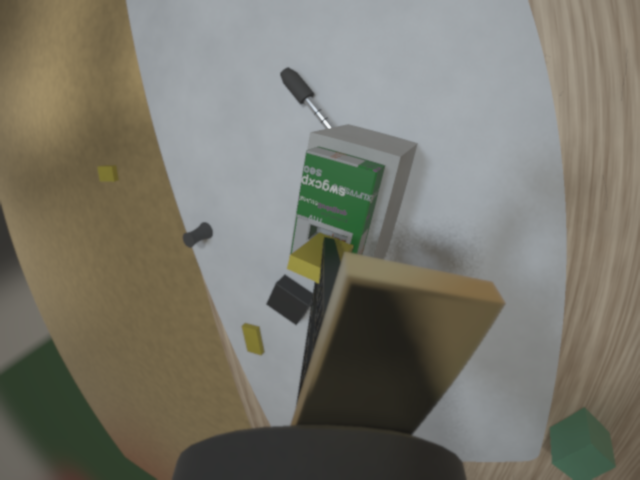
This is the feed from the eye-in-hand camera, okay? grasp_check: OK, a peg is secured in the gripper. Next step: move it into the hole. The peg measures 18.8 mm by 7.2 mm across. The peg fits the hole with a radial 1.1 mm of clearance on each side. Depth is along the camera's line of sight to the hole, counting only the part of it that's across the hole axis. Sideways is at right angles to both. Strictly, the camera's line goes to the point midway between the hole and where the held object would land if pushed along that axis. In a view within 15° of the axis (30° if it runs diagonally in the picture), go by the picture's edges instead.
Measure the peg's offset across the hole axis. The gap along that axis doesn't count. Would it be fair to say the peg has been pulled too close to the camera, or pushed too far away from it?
pulled
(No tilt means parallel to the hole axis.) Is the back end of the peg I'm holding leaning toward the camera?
Yes.
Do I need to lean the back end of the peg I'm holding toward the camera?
No.
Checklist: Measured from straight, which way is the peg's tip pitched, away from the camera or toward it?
The tip is pitched 5° away from the camera.
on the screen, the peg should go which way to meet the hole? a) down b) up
b
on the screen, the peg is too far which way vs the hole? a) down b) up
a
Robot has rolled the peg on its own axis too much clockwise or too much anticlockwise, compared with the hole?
clockwise
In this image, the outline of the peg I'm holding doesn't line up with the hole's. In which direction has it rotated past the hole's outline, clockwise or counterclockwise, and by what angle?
Clockwise, 3°.
